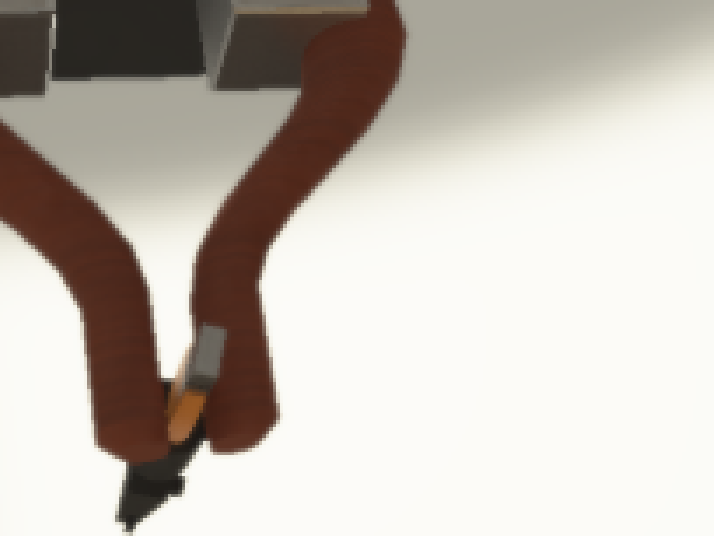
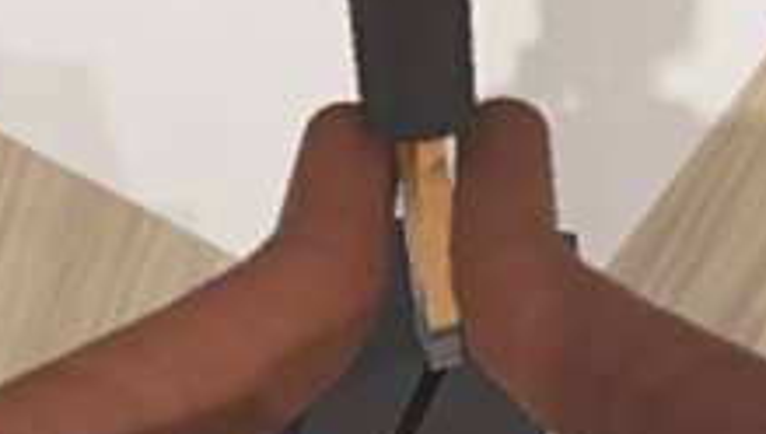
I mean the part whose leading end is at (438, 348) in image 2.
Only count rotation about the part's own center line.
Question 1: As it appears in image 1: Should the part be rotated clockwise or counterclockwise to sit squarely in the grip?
Counterclockwise
